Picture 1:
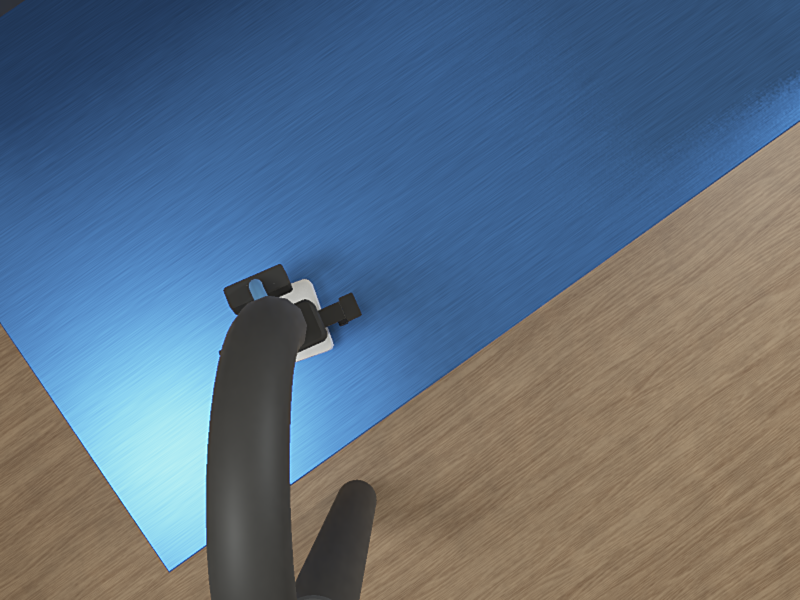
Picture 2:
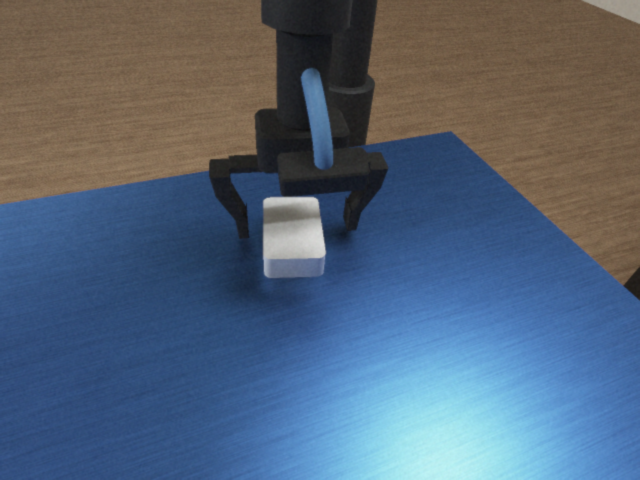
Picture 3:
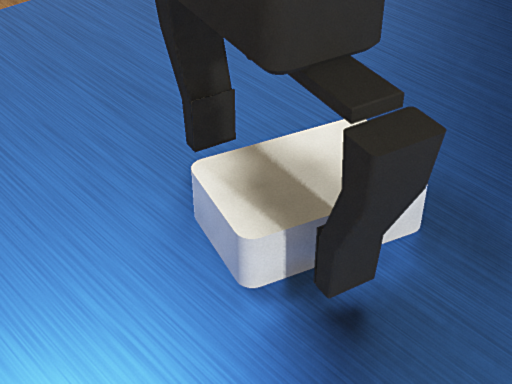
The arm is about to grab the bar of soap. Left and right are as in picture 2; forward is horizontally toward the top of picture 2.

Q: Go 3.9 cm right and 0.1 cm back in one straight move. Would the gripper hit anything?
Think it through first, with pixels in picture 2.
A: Path of the gripper's tip: [297, 227] to [336, 229]
Height above the table: 1.0 cm to 1.0 cm
After 1.5 cm, a finger hits the bar of soap at [263, 227].
Answer: Yes
